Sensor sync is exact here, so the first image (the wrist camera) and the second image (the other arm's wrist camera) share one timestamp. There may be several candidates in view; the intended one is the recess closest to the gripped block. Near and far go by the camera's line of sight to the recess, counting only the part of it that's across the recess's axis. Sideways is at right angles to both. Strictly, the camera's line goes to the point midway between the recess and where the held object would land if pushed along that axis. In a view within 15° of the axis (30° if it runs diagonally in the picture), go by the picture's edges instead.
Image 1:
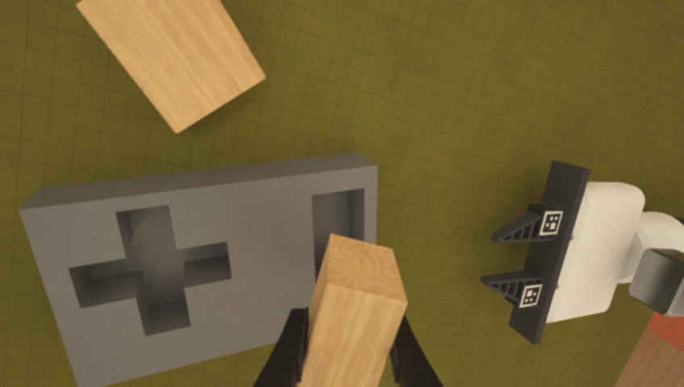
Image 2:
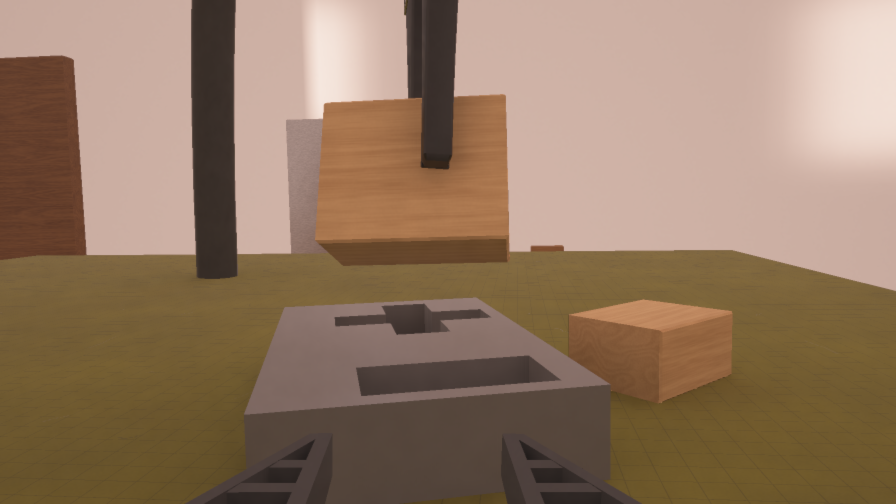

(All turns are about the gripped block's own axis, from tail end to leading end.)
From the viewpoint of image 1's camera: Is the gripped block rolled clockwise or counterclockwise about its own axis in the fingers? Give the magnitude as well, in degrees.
Clockwise, 15 degrees
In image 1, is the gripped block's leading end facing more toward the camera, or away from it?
Away
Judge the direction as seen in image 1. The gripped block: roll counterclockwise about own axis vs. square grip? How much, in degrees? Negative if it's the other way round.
-15
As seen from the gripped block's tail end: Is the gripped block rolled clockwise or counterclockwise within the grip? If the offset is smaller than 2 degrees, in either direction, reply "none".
Clockwise
